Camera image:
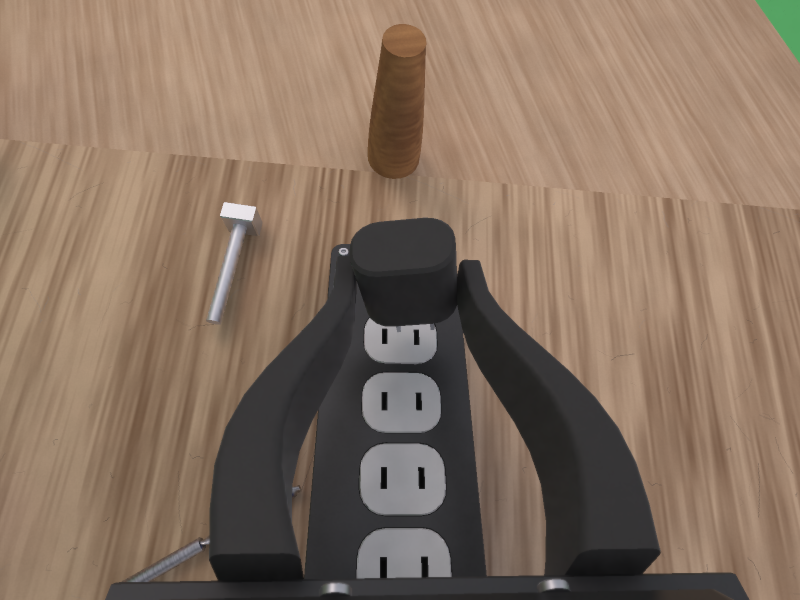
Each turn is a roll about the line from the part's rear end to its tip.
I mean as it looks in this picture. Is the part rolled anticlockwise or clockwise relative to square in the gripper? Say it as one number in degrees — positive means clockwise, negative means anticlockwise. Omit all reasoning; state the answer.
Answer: 0

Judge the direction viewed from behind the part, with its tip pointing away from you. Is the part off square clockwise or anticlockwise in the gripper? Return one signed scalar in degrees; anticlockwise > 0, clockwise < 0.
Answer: 0
